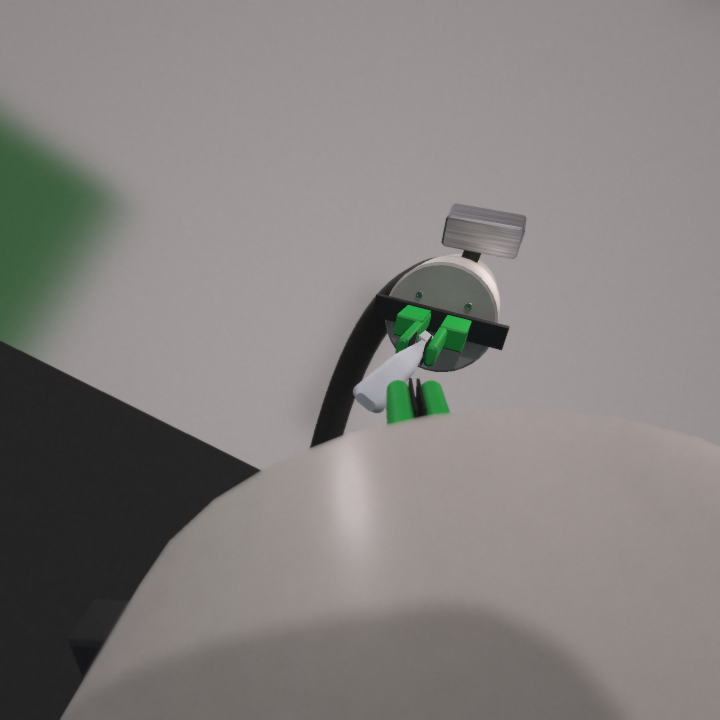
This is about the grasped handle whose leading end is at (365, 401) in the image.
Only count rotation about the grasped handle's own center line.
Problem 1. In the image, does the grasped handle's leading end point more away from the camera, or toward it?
Toward

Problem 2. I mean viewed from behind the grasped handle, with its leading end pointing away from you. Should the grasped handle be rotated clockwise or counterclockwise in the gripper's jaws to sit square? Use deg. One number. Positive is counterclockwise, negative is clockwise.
-23

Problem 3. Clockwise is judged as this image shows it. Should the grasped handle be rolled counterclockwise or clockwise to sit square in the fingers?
Counterclockwise
